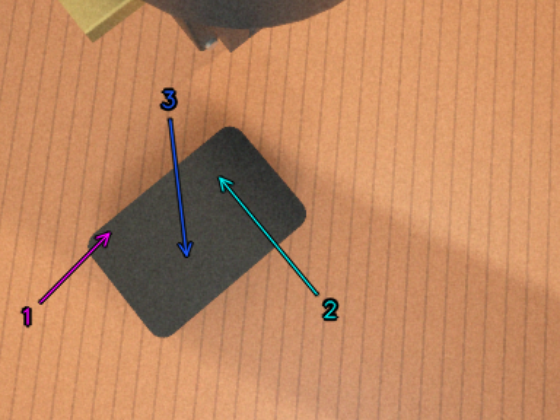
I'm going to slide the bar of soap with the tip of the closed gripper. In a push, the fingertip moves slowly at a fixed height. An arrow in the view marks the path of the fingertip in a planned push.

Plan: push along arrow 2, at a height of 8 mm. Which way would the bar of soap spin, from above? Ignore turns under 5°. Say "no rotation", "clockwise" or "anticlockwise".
anticlockwise

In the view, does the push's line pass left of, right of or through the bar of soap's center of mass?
Right of it

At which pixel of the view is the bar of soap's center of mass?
[200, 228]

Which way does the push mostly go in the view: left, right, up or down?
up

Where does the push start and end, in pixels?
From [316, 294] to [220, 178]
